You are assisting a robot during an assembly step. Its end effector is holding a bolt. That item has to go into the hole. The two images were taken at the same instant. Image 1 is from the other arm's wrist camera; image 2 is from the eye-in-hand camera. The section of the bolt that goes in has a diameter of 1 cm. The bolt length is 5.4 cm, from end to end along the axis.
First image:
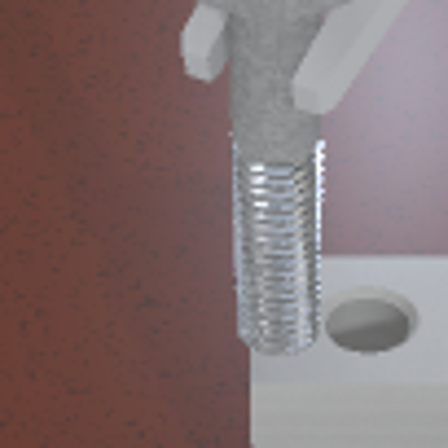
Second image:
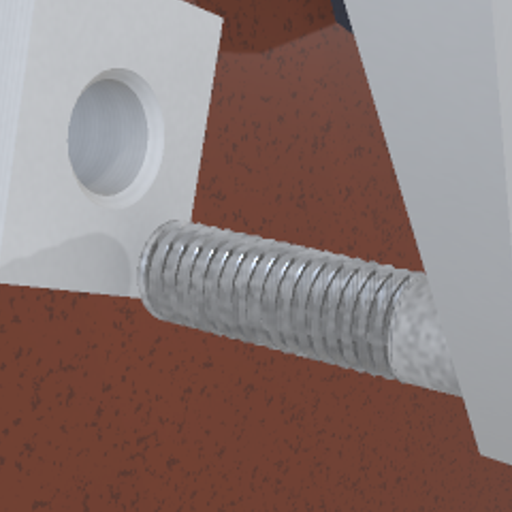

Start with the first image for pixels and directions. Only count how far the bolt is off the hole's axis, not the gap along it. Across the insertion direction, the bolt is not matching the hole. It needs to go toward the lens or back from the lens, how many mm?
Back from the lens, 6.1 mm.
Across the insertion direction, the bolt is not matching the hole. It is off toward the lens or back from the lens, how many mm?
Toward the lens, 6.1 mm.
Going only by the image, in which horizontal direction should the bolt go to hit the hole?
Rightward
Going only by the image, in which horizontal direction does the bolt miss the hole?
Leftward
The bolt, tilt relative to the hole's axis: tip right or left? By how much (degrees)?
0°
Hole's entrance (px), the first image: (367, 318)
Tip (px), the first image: (278, 330)
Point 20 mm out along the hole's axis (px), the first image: (372, 185)
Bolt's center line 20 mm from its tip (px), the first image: (277, 194)
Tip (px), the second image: (169, 269)
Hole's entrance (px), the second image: (118, 140)
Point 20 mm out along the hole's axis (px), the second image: (299, 175)
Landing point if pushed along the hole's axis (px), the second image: (143, 263)
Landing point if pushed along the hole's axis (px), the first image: (279, 350)
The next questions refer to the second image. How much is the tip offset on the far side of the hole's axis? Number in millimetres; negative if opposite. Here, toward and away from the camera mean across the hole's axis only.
+6.1
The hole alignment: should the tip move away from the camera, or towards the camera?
Towards
